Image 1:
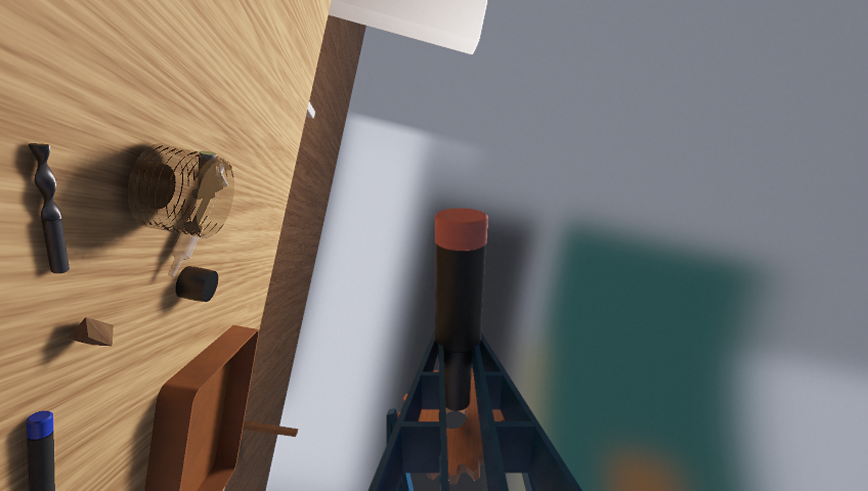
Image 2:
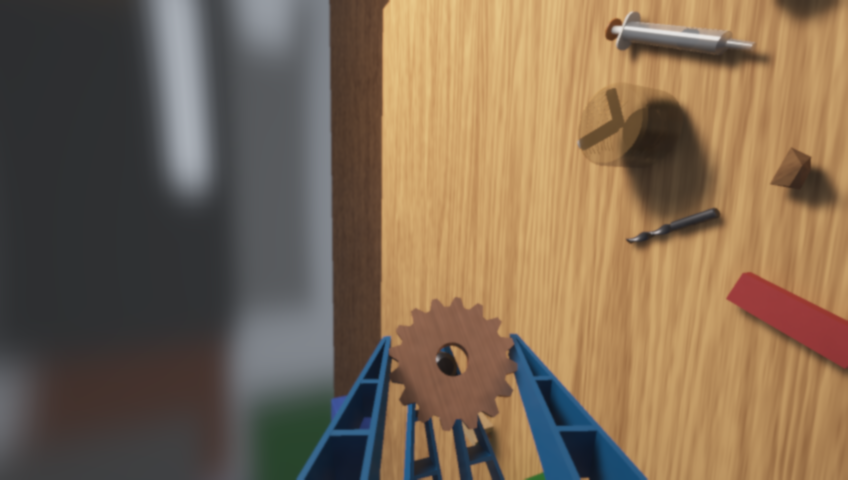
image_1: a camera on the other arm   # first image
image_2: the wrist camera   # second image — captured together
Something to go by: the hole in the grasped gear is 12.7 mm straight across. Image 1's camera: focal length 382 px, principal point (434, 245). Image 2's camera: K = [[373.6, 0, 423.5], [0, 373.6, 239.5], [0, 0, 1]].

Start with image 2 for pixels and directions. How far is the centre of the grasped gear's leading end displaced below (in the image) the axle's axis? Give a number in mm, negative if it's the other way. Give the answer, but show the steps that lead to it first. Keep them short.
Leading end at (451, 362), axle at (445, 367)
Gap along the axis ≈ 8.4 mm
Pushed straight on, it lands at (446, 360)
Its miss has a component of 6.7 px toward the top of the picture
Scale that way ≈ 2.49 px/mm
Offset = 6.7 / 2.49 = 2.7 mm
Answer: -2.7
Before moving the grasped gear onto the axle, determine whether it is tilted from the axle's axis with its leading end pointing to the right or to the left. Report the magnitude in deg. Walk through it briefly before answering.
Leading end at (451, 362)
10 mm back along its center line: (452, 358)
If it were straight, that would be at (458, 364)
The difference has a component of 4.8 px to the left
At about 2.57 px/mm, that's 4.8 / 2.57 = 1.9 mm
Its rear end leans asin(1.9 / 10) = 11° that way, so its leading end points to the right
Answer: 11 degrees right
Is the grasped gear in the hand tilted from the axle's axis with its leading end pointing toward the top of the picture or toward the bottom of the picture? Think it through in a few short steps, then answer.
Leading end at (451, 362)
10 mm back along its center line: (452, 358)
If it were straight, that would be at (458, 364)
The difference has a component of 6.3 px toward the top of the picture
At about 2.78 px/mm, that's 6.3 / 2.78 = 2.3 mm
Its rear end leans asin(2.3 / 10) = 13° that way, so its leading end points toward the bottom of the picture
Answer: Down
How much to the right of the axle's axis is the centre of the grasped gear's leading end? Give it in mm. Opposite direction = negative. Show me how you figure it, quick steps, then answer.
Leading end at (451, 362), axle at (445, 367)
Gap along the axis ≈ 8.4 mm
Pushed straight on, it lands at (446, 360)
Its miss has a component of 1.5 px to the right
Scale that way ≈ 2.31 px/mm
Offset = 1.5 / 2.31 = 0.6 mm
Answer: 0.6
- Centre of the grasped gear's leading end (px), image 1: (452, 414)
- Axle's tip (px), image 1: (456, 404)
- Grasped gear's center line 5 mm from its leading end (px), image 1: (454, 420)
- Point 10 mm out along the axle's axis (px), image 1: (455, 422)
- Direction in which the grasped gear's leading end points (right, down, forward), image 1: [-0.14, -0.80, -0.58]
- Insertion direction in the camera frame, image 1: [0.00, -0.93, -0.36]
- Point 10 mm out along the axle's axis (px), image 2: (450, 369)
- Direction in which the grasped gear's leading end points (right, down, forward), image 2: [0.01, 0.44, 0.90]
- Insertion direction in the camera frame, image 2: [-0.18, 0.23, 0.96]
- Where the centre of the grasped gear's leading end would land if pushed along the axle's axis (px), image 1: (453, 399)
